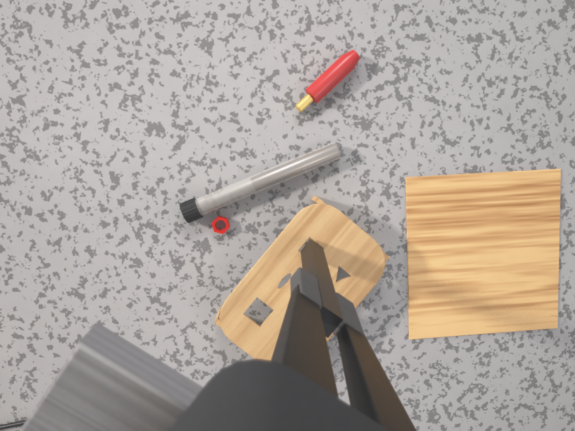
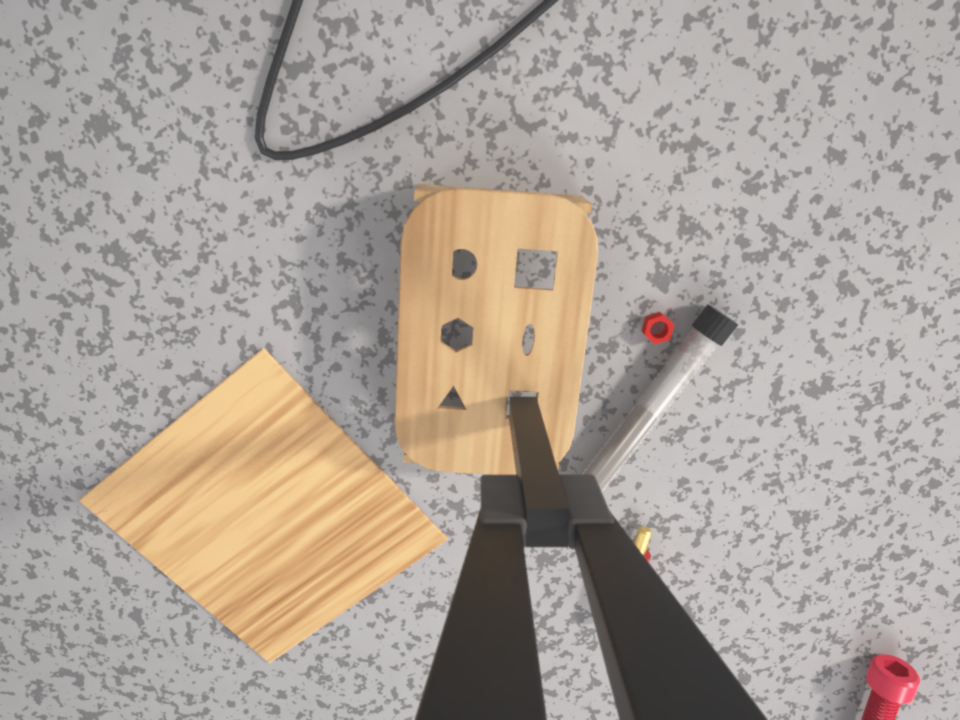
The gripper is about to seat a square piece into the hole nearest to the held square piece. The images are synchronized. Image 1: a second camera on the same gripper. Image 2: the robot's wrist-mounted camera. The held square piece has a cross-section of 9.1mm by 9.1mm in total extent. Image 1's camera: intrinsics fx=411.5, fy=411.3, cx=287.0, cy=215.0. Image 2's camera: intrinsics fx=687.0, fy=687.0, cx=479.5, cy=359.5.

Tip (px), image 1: x=311, y=249
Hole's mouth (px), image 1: x=311, y=249
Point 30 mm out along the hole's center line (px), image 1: x=317, y=261
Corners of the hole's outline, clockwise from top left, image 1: x=309, y=237, x=322, y=248, x=312, y=261, x=299, y=250
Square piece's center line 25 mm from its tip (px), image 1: x=314, y=264
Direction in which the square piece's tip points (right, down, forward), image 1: [0.00, -0.22, 0.97]
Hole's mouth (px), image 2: x=521, y=405
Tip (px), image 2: x=522, y=409
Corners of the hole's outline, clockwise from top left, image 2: x=508, y=391, x=537, y=393, x=534, y=419, x=506, y=417
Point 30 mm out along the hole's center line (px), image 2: x=529, y=446
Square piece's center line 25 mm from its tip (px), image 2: x=527, y=433
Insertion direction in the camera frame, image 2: [-0.02, -0.35, 0.94]
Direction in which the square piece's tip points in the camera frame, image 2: [0.00, -0.22, 0.97]
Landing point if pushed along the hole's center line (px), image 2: x=522, y=407
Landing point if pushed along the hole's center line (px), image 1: x=311, y=248
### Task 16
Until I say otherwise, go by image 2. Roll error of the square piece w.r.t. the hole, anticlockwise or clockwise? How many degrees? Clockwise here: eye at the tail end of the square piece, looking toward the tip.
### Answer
4.2° anticlockwise
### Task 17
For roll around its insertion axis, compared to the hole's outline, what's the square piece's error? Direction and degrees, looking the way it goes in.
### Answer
Counterclockwise 4.2°
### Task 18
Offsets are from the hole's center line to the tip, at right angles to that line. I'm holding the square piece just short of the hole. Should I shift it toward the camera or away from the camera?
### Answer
I should shift it toward the camera.
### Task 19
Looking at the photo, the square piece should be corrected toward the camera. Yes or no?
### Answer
Yes
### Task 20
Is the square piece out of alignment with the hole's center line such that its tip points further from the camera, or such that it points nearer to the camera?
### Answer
Further
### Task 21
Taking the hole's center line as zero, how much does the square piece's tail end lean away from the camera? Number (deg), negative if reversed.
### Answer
-7.5
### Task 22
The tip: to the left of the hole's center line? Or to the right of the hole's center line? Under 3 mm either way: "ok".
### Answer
ok
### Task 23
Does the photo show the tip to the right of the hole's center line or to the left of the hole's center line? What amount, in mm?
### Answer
0 mm
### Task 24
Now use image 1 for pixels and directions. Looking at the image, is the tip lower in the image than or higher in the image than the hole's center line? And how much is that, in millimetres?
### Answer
1 mm higher
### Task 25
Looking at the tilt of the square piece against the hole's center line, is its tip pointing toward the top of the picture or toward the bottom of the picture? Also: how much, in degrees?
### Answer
6.7° up
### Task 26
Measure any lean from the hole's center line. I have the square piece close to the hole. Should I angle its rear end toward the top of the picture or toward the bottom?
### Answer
Top
